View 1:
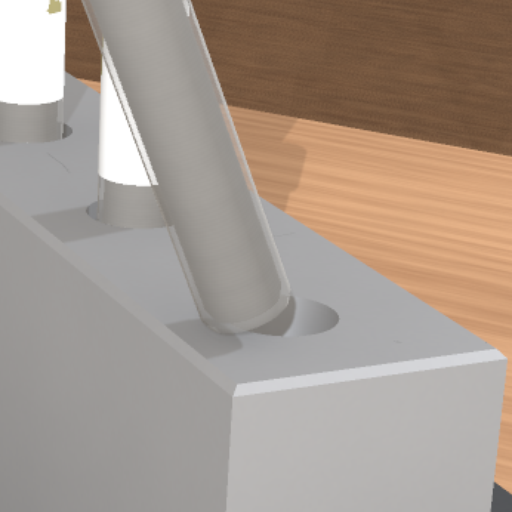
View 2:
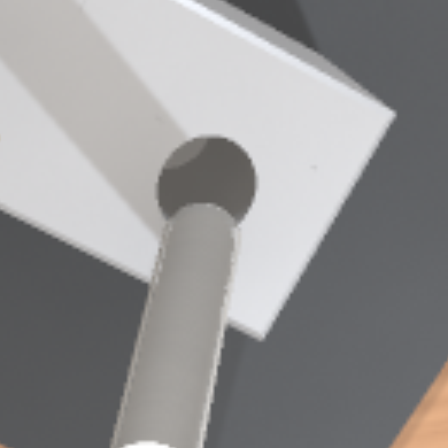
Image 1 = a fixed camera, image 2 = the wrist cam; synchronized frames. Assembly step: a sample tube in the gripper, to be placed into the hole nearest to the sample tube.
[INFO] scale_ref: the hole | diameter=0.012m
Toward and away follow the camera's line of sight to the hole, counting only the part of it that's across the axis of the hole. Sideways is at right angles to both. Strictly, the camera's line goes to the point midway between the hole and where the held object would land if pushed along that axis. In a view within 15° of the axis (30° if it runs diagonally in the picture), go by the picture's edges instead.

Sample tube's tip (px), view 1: (248,310)
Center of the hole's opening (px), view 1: (280,315)
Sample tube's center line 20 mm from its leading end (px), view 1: (184,133)
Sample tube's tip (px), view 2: (202,234)
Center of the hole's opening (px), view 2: (206,188)
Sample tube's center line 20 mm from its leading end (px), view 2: (181,331)
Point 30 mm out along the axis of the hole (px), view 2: (243,251)
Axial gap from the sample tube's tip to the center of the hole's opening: 1.8 mm
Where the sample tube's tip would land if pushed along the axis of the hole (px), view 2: (200,231)
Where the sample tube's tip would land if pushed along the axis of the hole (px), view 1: (247,326)
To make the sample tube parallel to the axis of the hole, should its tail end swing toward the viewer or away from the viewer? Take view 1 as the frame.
Away
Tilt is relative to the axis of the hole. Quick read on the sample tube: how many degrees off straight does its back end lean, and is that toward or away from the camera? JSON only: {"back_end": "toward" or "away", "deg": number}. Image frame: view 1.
{"back_end": "toward", "deg": 8}
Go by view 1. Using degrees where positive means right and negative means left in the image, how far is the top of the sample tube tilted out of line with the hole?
-21°
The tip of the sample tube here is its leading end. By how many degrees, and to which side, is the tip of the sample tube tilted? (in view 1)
21° to the right
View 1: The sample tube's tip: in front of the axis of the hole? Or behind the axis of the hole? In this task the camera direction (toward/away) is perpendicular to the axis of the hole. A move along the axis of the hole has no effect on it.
In front
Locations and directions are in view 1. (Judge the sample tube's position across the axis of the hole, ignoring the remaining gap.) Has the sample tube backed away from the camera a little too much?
No
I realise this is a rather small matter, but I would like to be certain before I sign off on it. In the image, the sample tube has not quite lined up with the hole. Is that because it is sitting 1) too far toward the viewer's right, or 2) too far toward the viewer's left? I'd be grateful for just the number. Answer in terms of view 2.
2
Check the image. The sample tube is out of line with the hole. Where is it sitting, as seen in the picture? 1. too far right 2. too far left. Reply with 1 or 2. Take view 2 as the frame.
2
